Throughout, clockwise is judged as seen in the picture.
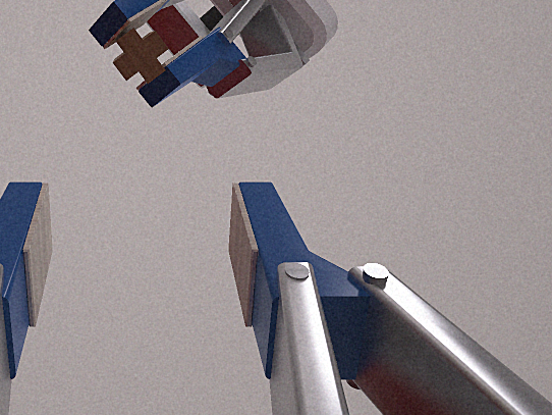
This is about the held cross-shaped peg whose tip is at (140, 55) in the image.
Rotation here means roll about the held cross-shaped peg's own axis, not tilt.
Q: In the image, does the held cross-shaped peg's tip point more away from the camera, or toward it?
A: toward
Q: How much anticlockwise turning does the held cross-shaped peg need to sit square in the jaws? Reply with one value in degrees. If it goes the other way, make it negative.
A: 2
